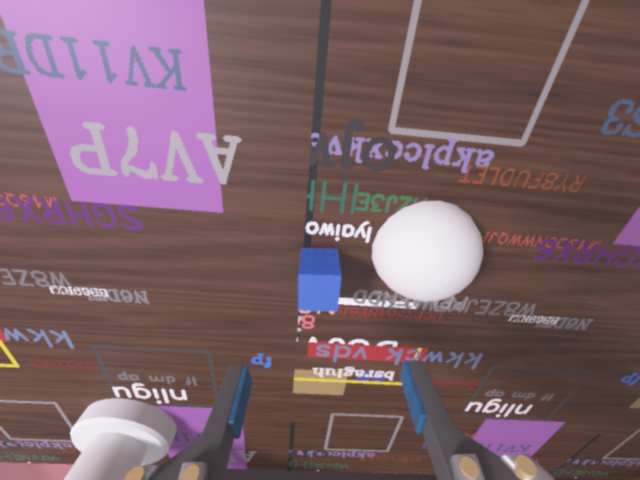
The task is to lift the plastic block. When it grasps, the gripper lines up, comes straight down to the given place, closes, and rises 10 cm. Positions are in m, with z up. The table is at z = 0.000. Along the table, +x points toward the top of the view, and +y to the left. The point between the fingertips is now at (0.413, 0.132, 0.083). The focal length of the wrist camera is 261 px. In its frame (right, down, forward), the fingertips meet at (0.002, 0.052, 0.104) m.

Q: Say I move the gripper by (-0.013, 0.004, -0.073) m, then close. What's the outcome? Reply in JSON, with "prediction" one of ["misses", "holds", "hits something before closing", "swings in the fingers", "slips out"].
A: {"prediction": "holds"}

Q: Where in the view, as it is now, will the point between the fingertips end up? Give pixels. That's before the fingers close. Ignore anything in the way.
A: (316, 283)

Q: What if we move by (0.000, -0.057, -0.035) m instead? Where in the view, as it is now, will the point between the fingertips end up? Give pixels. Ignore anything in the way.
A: (434, 308)

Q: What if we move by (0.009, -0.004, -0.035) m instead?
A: (331, 295)

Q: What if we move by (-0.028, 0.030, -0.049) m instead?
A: (273, 327)

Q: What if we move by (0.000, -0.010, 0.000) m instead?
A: (350, 371)
